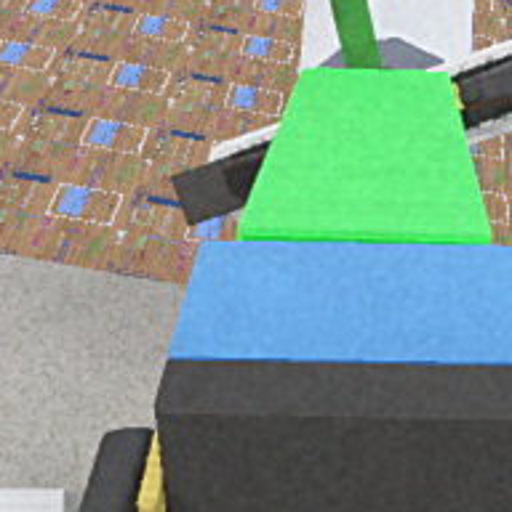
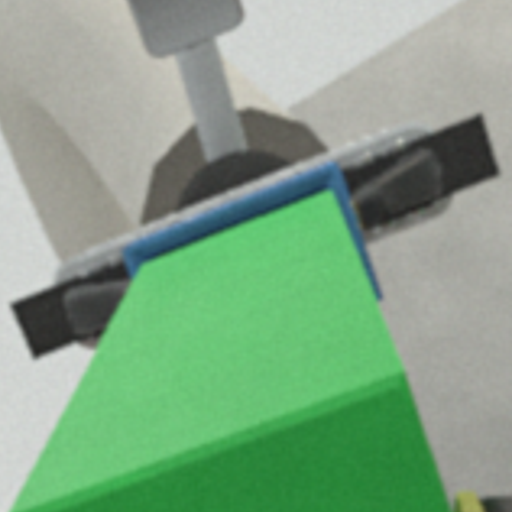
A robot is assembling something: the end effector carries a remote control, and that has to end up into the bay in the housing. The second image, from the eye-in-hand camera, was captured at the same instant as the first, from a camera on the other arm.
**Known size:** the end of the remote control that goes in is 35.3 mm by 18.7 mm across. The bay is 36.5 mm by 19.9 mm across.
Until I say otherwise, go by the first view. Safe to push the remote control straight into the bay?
No. Tilt the remote control's back end 5° toward the camera, pivoting on its tip. Then push it straight in.
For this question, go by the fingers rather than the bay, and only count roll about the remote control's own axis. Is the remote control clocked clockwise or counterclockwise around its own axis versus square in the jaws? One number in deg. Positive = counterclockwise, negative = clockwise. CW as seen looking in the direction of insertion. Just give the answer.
20
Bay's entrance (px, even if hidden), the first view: (366, 335)
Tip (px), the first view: (361, 297)
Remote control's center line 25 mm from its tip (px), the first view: (365, 241)
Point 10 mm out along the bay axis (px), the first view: (365, 301)
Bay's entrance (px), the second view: (252, 274)
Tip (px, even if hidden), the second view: (254, 278)
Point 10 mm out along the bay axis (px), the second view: (252, 278)
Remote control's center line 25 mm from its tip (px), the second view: (253, 306)
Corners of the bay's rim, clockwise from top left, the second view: (141, 259), (327, 184), (363, 289), (181, 359)
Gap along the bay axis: 11.3 mm
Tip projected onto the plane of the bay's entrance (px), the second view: (255, 273)
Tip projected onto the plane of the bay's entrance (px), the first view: (362, 334)
